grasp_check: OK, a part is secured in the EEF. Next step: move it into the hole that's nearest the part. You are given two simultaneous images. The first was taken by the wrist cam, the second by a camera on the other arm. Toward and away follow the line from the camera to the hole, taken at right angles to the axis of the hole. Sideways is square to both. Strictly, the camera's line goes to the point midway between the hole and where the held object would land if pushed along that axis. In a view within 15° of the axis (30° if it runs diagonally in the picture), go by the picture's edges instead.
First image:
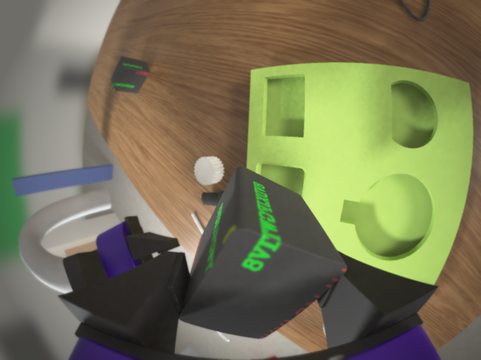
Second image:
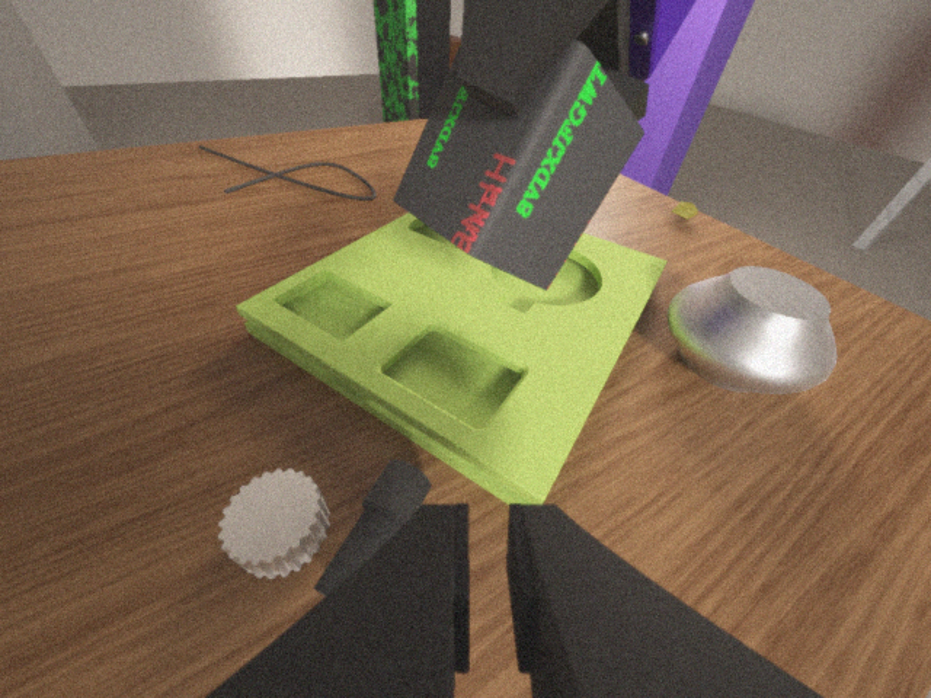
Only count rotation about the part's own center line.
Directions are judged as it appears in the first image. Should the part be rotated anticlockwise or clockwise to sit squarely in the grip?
anticlockwise
